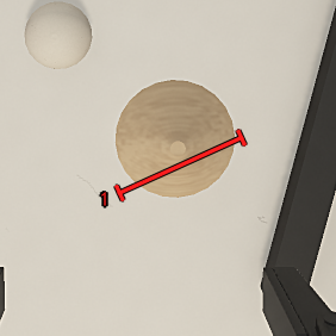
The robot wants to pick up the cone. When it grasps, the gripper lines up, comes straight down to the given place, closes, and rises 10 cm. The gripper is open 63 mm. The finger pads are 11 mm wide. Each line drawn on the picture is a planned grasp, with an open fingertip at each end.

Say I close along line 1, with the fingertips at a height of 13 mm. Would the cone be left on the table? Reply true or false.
true
